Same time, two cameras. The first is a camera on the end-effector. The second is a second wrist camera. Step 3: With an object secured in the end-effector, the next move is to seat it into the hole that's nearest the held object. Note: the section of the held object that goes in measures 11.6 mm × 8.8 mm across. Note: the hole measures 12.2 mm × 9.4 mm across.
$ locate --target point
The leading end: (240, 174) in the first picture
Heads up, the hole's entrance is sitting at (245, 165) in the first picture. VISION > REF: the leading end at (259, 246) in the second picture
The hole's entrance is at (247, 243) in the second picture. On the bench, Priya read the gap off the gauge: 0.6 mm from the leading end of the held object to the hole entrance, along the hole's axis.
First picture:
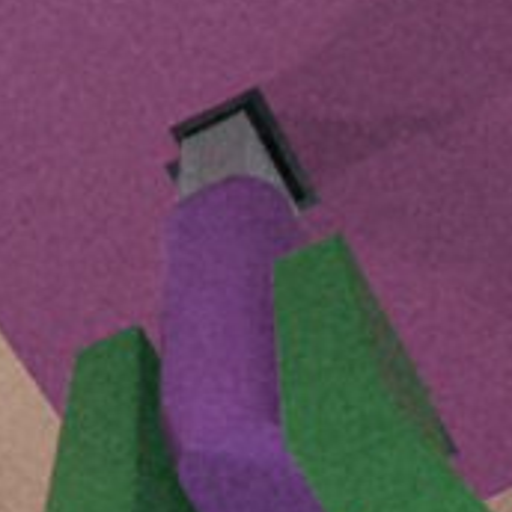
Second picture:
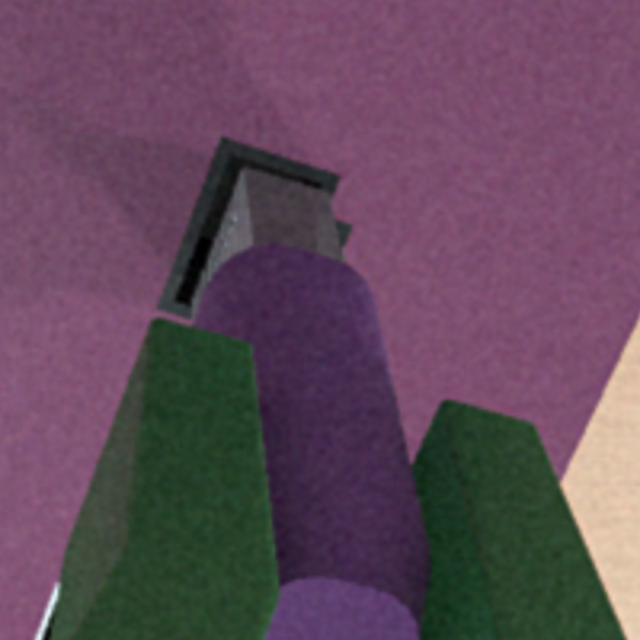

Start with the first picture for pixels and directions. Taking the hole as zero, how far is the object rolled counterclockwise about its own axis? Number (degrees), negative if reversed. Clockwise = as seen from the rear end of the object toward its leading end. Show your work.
Across its leading end, its midline runs from (198, 193) to (281, 154)
Matched to the hole, that would run from (198, 193) to (282, 155)
So it's rolled about 1° counterclockwise
So: 1
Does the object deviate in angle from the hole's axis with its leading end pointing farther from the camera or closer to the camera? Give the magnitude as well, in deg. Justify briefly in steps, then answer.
Leading end at (240, 174)
50 mm back along its center line: (253, 478)
If it were straight, that would be at (291, 503)
The difference has a component of 29.6 px closer to the camera
At about 10.01 px/mm, that's 29.6 / 10.01 = 3.0 mm
Its rear end leans asin(3.0 / 50) = 3° that way, so its leading end points farther from the camera
So: 3° farther
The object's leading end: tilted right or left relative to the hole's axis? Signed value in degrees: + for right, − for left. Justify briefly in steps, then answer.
Leading end at (240, 174)
50 mm back along its center line: (253, 478)
If it were straight, that would be at (291, 503)
The difference has a component of 33.5 px left
At about 13.03 px/mm, that's 33.5 / 13.03 = 2.6 mm
Its rear end leans asin(2.6 / 50) = 3° that way, so its leading end points right
So: 3
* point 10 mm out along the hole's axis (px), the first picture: (254, 220)
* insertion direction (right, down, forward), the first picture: [-0.02, -0.65, 0.76]
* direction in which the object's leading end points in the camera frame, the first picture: [0.04, -0.61, 0.79]
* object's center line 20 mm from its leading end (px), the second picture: (277, 383)
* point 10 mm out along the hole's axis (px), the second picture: (255, 297)
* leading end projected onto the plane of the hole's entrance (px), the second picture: (258, 243)
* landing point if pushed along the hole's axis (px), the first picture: (239, 170)
